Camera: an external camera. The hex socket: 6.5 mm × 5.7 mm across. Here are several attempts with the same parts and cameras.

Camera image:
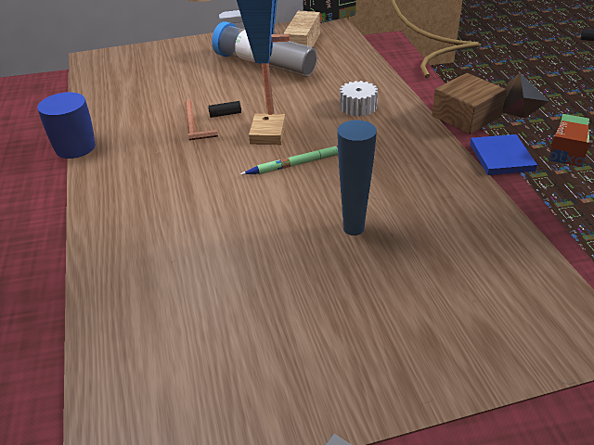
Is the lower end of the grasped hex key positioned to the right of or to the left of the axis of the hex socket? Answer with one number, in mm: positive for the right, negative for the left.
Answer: +5

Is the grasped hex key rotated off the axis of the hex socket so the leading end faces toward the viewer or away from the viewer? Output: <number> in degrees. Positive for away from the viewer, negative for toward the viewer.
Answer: -10
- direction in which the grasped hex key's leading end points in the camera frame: [0.08, 0.86, 0.50]

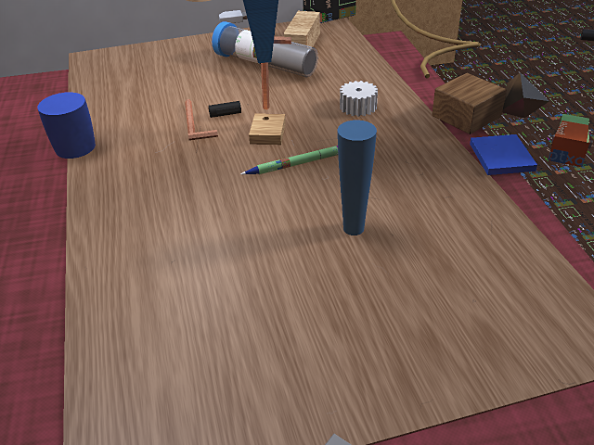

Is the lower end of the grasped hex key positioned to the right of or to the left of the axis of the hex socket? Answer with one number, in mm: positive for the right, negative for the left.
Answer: +1

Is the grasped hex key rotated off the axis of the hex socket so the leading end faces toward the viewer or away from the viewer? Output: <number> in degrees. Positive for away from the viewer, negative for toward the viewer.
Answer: +1
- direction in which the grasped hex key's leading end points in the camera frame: [0.00, 0.76, 0.65]

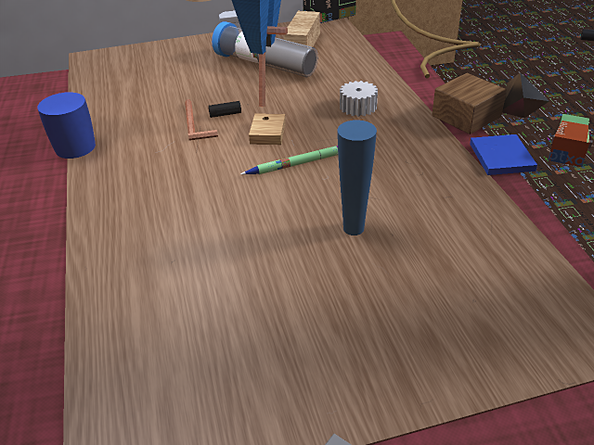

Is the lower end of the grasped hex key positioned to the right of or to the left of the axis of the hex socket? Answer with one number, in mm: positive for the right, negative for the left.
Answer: -2

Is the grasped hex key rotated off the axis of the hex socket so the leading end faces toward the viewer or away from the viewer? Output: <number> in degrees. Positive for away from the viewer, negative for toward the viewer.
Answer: -20
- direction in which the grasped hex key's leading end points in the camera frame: [-0.02, 0.94, 0.34]

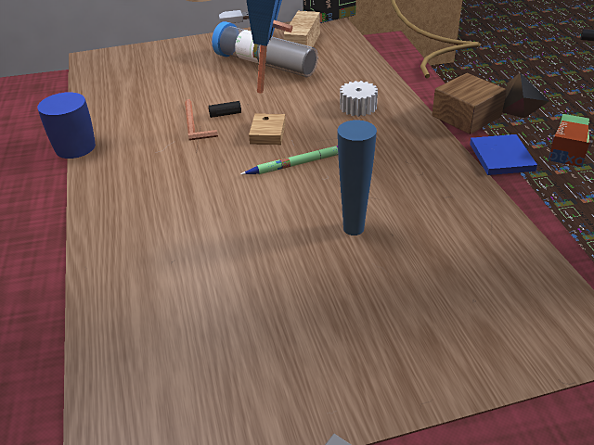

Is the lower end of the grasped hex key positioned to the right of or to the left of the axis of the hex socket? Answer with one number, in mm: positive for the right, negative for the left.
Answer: -3

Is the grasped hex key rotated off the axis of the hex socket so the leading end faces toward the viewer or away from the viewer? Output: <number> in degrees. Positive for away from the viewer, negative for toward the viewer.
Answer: +4
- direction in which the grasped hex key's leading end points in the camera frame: [-0.11, 0.73, 0.68]

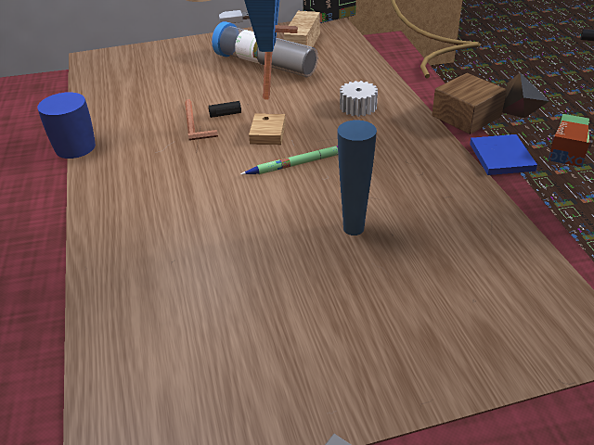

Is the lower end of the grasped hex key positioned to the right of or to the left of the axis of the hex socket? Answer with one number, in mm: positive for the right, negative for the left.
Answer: +2

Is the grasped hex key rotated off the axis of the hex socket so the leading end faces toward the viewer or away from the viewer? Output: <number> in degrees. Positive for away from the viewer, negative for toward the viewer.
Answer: +1
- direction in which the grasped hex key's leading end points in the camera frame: [-0.08, 0.75, 0.65]
